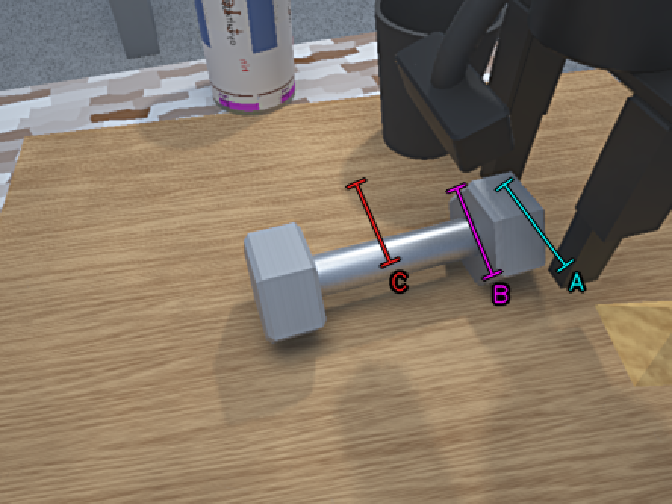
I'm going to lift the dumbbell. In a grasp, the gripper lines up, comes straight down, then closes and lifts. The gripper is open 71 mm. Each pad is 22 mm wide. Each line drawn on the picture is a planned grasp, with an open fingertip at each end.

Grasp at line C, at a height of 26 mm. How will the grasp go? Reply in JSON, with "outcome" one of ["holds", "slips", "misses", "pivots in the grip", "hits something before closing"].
{"outcome": "hits something before closing"}
